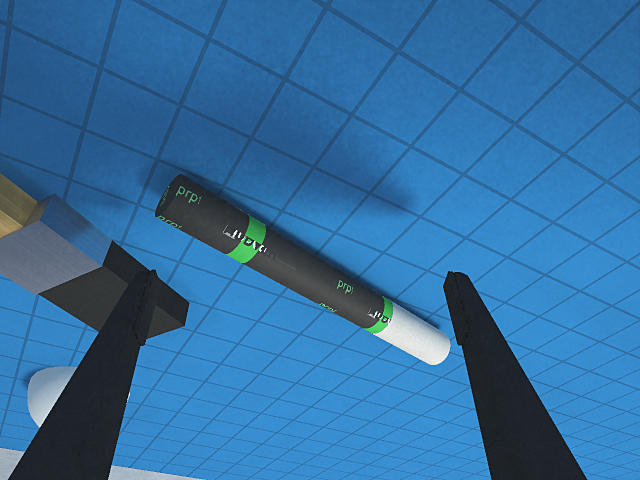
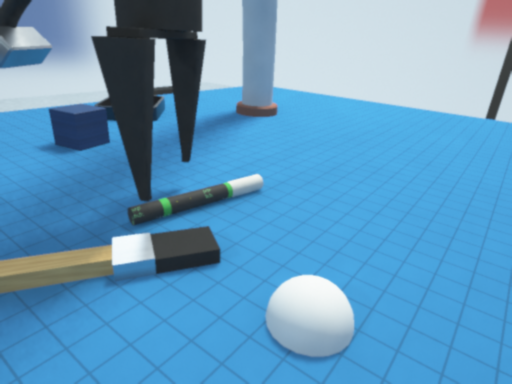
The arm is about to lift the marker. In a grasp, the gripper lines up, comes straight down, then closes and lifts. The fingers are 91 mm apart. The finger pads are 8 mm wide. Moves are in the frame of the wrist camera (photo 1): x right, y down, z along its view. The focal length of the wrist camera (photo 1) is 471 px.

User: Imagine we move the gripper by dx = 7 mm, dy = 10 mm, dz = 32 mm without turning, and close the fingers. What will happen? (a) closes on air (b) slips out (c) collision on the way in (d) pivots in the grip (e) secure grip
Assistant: b

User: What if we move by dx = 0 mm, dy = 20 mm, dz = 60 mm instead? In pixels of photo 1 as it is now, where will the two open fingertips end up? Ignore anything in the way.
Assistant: [205, 312] and [409, 312]

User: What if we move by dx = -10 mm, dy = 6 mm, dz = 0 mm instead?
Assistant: [127, 295] and [414, 296]

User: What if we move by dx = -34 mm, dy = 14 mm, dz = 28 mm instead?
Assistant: [94, 307] and [337, 308]

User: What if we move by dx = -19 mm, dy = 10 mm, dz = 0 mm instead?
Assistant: [99, 308] and [387, 309]

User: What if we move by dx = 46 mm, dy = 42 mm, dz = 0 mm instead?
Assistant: [303, 409] and [586, 408]
